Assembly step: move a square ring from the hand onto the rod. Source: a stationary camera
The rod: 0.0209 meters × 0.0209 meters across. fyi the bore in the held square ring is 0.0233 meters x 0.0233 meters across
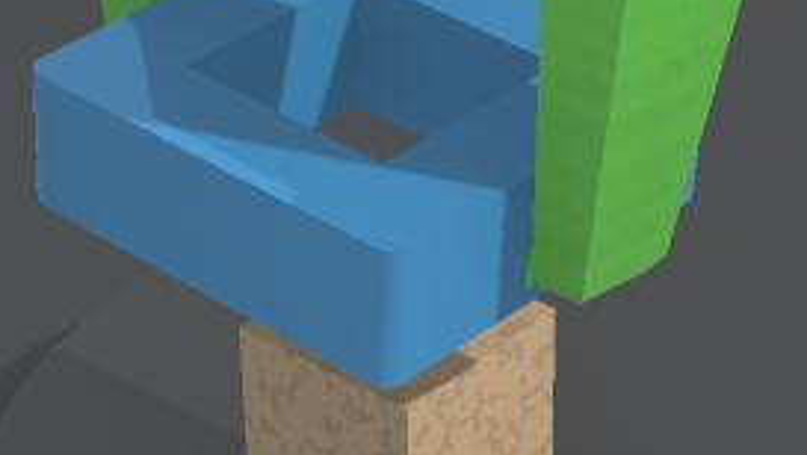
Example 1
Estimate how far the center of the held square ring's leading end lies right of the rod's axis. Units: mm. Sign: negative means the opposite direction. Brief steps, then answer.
Leading end at (365, 197), rod at (396, 317)
Gap along the axis ≈ 12.6 mm
Pushed straight on, it lands at (369, 312)
Its miss has a component of 26.8 px left
Scale that way ≈ 10.68 px/mm
Offset = 26.8 / 10.68 = 2.5 mm
So: -2.5
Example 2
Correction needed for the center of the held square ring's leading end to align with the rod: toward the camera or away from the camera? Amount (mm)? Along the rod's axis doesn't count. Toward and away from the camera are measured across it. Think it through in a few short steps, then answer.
Leading end at (365, 197), rod at (396, 317)
Gap along the axis ≈ 12.6 mm
Pushed straight on, it lands at (369, 312)
Its miss has a component of 6.3 px away from the camera
Scale that way ≈ 5.98 px/mm
Offset = 6.3 / 5.98 = 1.1 mm
So: Toward, 1.1 mm
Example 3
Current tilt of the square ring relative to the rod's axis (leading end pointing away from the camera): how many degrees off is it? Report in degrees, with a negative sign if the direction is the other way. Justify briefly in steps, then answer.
If it were straight, the square ring would be seen about 58° from end-on
It's seen about 58° from end-on
Its tail end leans 58 - 58 = 0°
So: 0
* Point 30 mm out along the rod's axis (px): (388, 33)
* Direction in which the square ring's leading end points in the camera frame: [-0.01, 0.78, 0.63]
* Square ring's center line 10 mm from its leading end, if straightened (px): (361, 102)
